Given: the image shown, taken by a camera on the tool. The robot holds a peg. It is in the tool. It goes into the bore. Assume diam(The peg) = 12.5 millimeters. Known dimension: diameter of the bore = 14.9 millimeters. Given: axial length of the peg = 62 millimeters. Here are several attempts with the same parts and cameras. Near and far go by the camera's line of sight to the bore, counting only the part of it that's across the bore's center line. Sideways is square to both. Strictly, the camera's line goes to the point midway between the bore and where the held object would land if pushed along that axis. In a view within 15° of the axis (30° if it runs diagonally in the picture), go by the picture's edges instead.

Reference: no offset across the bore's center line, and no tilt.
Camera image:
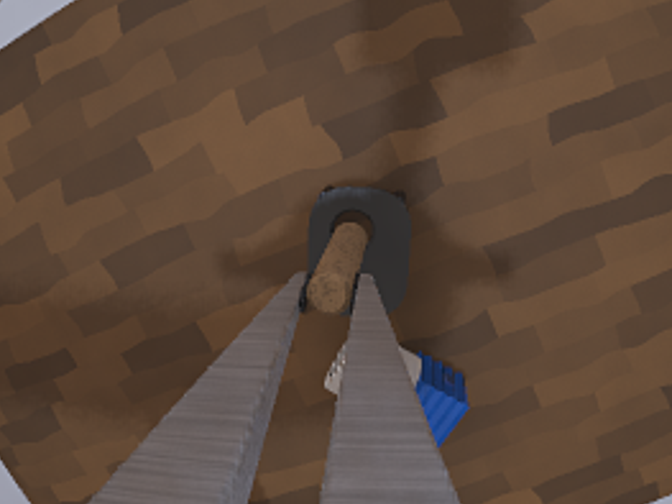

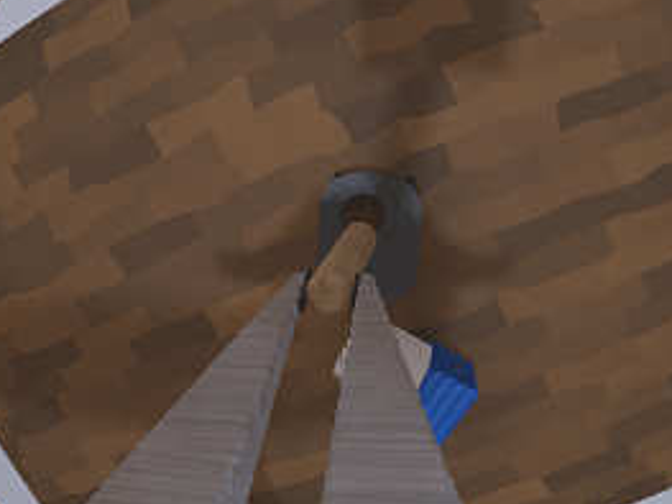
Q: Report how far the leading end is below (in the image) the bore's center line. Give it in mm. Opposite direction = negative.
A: 5.2

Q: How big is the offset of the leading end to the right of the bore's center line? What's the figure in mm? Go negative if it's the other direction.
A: -0.3
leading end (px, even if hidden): [360, 237]

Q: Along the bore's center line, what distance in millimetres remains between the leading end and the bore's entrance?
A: Hard to tell when looking along the axis: roughly 0 to 18 mm. A side view would help.

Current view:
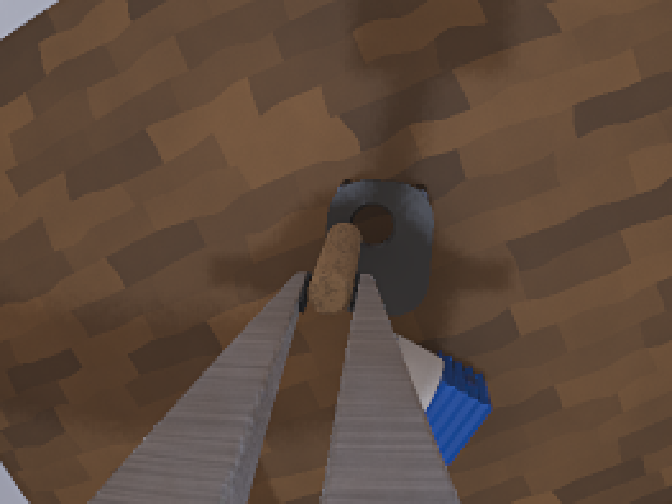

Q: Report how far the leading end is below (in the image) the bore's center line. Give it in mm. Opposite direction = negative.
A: 4.0

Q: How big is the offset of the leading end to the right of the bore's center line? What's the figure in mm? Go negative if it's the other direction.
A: -10.4
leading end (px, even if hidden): [344, 238]

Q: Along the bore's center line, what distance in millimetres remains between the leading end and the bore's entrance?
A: Hard to tell when looking along the axis: roughly 0 to 8 mm. A side view would help.

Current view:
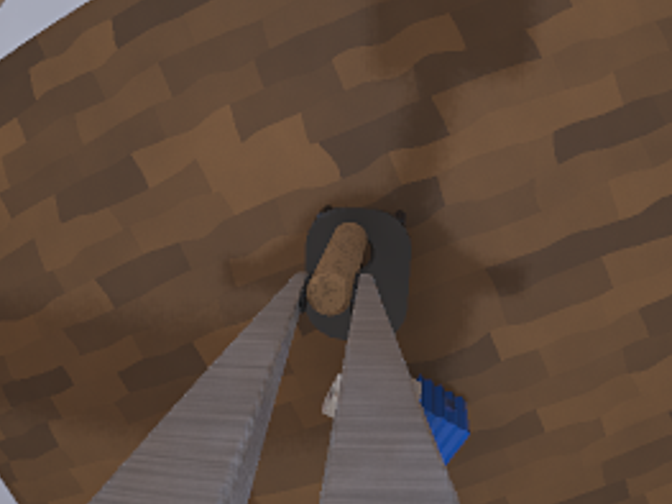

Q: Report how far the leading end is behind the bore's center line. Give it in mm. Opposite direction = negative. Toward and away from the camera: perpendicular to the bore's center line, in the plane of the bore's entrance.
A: -5.6

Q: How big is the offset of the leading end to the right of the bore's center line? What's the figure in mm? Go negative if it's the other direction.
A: -2.5
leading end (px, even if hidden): [350, 238]

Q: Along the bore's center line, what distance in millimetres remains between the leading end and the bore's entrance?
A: Hard to tell from this far: roughly 0 to 8 mm. A closer look would help.
